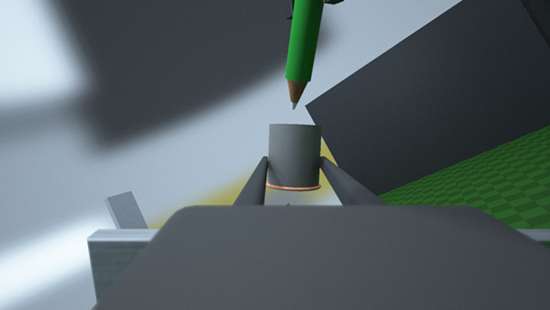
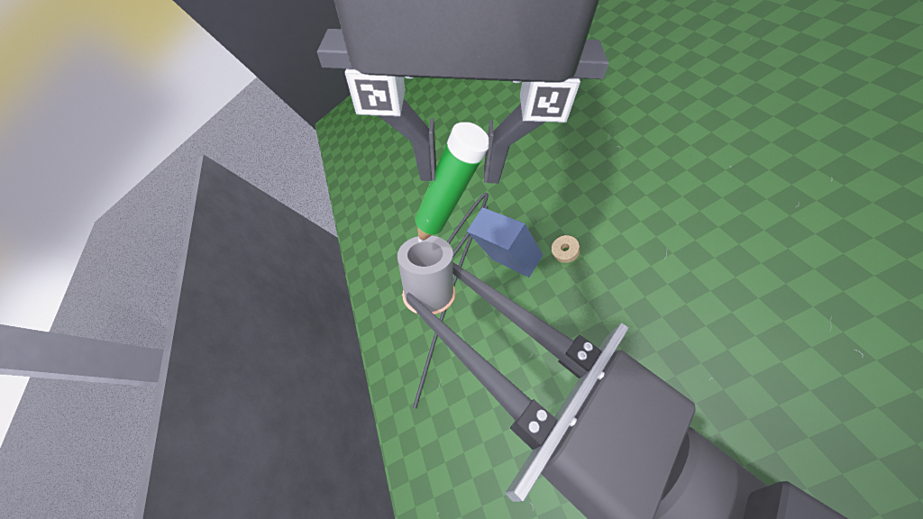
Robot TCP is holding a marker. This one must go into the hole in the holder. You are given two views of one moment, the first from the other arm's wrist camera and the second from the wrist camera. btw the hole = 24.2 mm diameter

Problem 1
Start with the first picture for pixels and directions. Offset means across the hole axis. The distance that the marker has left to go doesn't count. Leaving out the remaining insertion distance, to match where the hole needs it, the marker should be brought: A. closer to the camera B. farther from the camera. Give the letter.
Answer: A
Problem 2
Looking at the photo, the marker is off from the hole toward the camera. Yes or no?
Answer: No
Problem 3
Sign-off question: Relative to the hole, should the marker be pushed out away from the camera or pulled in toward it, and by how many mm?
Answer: In toward the camera, 1.5 mm
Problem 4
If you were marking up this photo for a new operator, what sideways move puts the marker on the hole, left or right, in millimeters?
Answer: Right, 2.0 mm
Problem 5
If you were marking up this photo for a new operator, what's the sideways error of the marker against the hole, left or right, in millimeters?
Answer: Left, 2.0 mm
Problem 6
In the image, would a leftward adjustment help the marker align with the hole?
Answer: No
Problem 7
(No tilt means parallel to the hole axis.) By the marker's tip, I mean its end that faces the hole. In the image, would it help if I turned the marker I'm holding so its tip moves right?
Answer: Yes
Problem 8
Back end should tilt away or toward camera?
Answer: away
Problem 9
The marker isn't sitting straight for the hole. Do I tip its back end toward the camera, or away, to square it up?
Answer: Away
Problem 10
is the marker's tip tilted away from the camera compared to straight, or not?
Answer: yes
